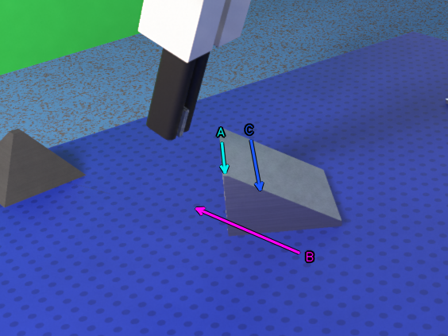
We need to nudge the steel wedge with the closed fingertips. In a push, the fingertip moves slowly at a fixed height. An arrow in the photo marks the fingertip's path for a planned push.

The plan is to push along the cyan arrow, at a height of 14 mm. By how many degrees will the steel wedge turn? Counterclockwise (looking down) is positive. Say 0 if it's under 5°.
29

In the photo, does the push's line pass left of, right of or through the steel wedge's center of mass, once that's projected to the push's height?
Left of it

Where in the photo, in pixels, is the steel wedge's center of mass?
(263, 185)

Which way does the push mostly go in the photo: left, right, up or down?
down
